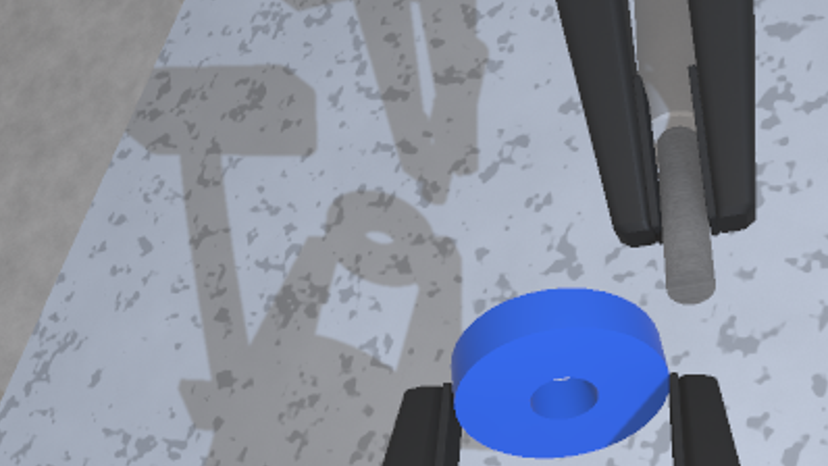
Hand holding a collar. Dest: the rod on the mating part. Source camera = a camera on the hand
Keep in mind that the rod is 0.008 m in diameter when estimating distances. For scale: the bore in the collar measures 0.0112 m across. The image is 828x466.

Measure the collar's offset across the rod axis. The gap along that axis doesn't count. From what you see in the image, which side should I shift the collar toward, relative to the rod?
The right
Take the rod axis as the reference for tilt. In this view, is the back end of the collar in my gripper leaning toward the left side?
No
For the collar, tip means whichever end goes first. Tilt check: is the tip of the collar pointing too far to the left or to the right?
left
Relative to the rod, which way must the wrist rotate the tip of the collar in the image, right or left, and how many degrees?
Right, 9 degrees
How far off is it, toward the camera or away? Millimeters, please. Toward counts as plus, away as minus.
-11 mm
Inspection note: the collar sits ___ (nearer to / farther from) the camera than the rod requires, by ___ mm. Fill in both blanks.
Farther from, 11 mm
